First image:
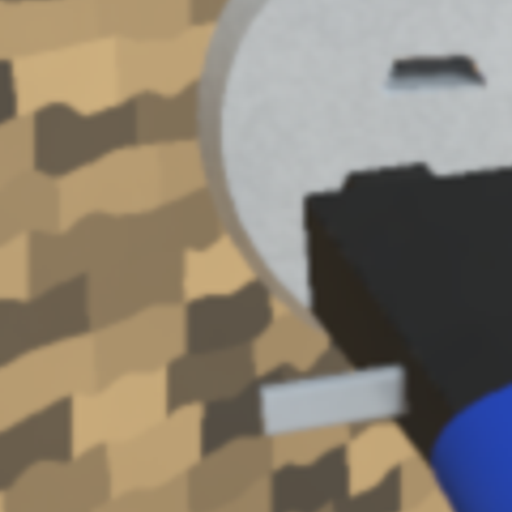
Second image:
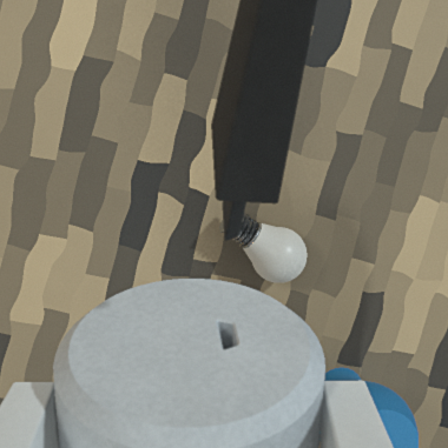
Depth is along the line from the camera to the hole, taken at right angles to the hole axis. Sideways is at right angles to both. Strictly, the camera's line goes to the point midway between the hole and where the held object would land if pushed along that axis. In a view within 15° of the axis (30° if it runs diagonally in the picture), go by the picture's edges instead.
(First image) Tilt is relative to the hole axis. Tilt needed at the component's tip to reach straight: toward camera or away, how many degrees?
Toward, 14.2°

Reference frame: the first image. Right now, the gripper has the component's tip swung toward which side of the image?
Left

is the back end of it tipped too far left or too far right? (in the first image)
right
